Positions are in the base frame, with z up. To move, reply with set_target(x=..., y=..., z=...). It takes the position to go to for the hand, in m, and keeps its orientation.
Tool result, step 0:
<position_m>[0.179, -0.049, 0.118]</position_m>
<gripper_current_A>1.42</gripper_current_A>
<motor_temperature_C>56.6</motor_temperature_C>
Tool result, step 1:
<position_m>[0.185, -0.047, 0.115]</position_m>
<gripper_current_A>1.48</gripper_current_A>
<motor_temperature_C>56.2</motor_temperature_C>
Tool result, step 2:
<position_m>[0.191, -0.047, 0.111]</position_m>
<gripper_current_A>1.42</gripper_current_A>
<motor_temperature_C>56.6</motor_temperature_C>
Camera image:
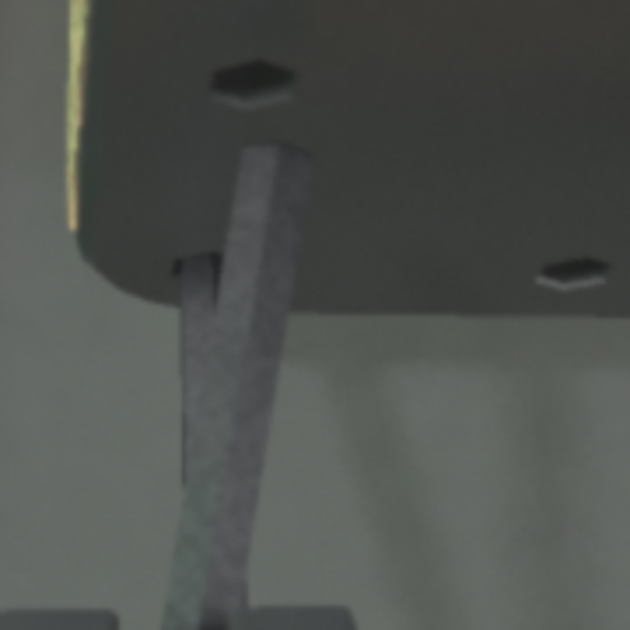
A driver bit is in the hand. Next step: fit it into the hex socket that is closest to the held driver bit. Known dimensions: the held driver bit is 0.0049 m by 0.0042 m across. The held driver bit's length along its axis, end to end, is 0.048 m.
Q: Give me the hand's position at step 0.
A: [0.179, -0.049, 0.118]
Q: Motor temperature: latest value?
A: 56.6 C
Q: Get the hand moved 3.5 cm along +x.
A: set_target(x=0.226, y=-0.047, z=0.111)
